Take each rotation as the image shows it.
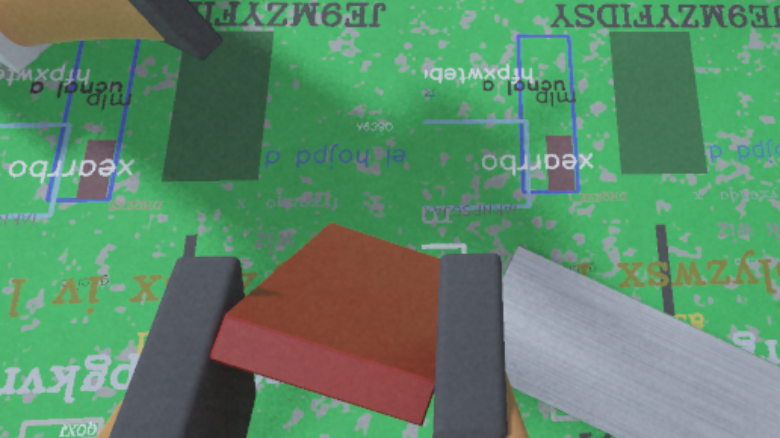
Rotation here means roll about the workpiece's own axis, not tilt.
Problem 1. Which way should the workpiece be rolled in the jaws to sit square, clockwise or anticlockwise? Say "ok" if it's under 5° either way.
anticlockwise

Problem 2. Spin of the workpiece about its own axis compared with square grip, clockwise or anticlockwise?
clockwise
